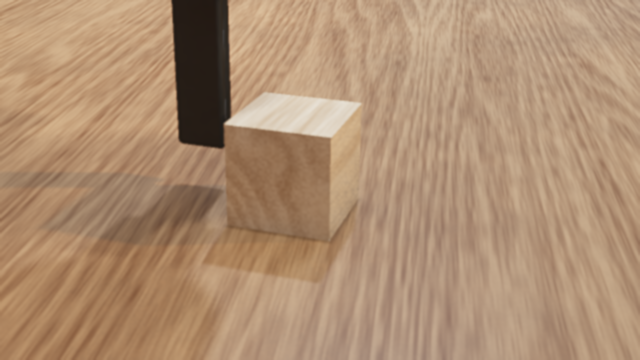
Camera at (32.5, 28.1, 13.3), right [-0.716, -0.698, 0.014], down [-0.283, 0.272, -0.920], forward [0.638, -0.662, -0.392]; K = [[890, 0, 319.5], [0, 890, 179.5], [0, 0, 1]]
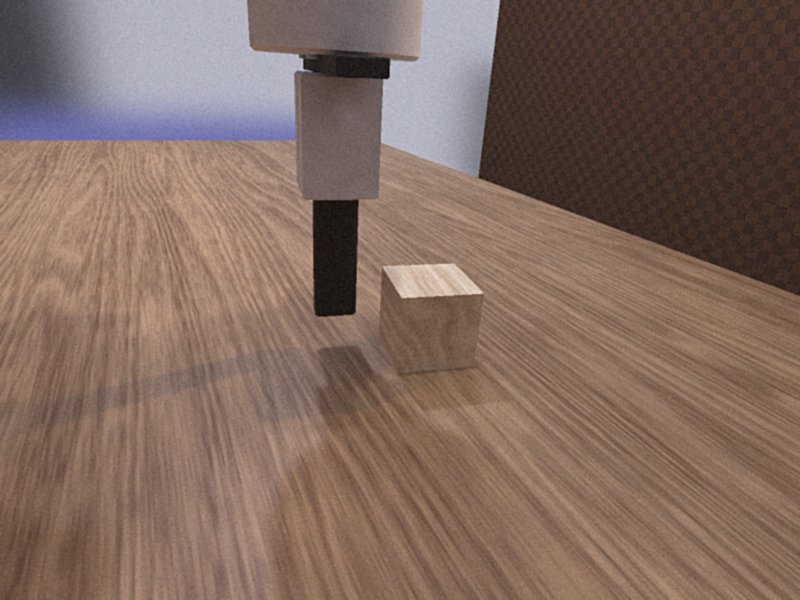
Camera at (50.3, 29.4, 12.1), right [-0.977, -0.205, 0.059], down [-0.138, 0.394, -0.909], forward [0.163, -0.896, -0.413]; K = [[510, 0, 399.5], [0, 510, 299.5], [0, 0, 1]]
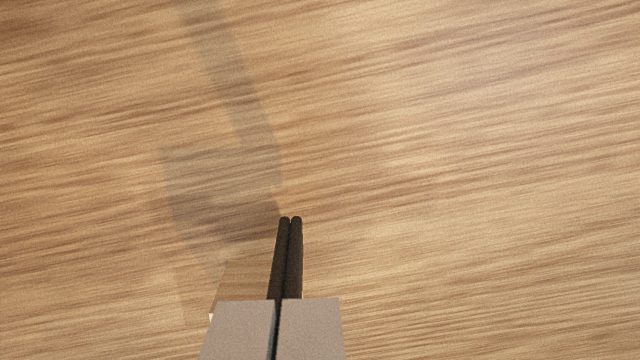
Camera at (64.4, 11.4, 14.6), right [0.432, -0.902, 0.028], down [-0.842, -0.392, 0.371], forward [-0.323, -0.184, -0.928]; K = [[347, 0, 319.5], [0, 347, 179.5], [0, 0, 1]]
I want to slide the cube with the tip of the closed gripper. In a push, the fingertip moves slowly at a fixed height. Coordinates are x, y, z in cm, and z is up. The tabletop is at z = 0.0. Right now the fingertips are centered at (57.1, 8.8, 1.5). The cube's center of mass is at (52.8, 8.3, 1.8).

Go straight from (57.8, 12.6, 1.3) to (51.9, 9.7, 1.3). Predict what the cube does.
It slides, and turns counterclockwise by about 50° (seen from above).
